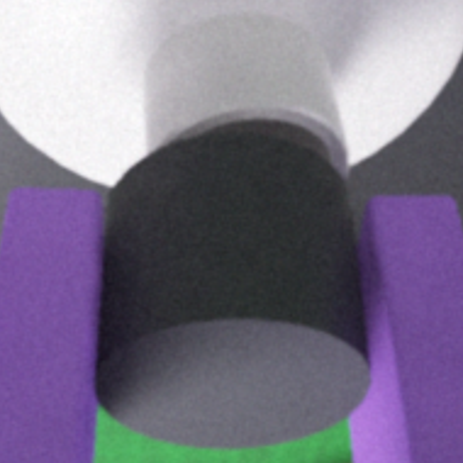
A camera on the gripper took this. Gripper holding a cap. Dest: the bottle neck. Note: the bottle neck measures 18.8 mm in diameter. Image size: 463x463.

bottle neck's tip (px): [249, 176]
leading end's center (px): [228, 212]
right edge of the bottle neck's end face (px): [350, 162]
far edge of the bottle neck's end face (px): [256, 237]
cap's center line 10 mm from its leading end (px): [231, 307]
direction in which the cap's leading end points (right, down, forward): [0.07, -0.70, 0.72]
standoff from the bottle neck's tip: 3.4 mm
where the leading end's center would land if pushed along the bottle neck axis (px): [225, 183]

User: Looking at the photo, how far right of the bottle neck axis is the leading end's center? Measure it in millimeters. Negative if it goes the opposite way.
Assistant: -2.3

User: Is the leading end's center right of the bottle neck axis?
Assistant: no

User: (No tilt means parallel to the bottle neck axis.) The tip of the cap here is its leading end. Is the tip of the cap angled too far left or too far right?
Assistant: Too far right
